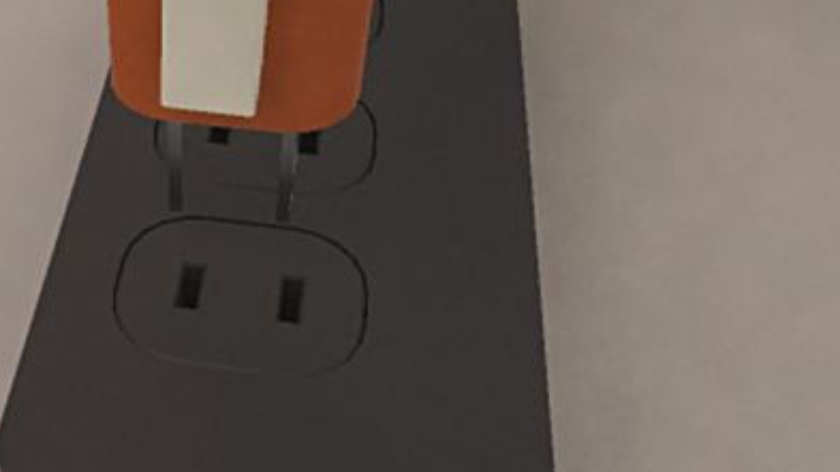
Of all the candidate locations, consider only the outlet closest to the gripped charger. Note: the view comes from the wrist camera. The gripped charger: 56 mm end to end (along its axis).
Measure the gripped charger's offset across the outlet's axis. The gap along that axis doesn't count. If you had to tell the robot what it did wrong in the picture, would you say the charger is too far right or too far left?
I'd say it's too far left.
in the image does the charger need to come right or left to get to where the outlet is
right
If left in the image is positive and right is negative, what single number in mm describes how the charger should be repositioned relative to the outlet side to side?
-2.2 mm
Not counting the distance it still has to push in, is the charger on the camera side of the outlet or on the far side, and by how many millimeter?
On the far side, 3.7 mm.
